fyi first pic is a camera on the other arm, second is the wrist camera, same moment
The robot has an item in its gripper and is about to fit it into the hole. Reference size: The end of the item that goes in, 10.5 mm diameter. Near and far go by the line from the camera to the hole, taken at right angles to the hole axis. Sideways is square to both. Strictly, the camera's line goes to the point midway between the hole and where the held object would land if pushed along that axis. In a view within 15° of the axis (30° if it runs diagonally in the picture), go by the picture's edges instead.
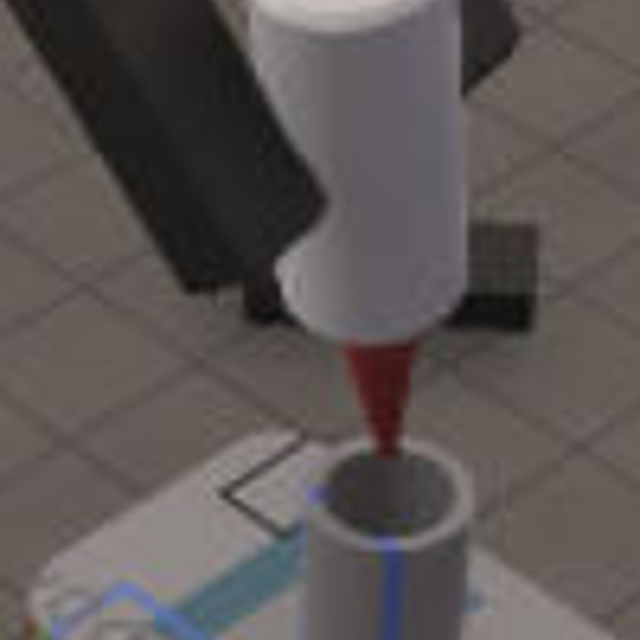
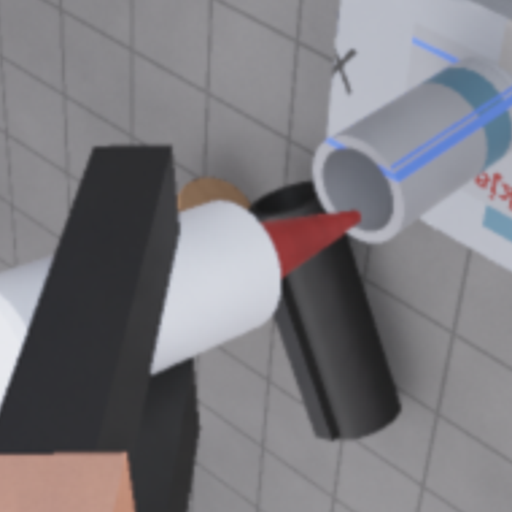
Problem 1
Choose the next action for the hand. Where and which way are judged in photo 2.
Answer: Tilt the item's back end 9° toward the bottom of the picture and 7° to the far side, pivoting on its leading end. Move the item 3.3 mm toward the top of the picture. Then guide it straight in.
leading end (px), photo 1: [388, 450]
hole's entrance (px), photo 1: [388, 492]
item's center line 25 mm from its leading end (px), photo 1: [375, 285]
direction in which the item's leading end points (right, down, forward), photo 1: [0.15, 0.52, 0.84]
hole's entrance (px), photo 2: [357, 189]
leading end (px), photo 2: [356, 216]
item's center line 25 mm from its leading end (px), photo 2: [240, 262]
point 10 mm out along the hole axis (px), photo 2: [314, 218]
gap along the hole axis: 2.9 mm
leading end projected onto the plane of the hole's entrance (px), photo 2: [368, 208]
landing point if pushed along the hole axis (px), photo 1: [386, 471]
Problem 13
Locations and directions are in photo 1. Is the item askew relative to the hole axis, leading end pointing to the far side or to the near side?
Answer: far side
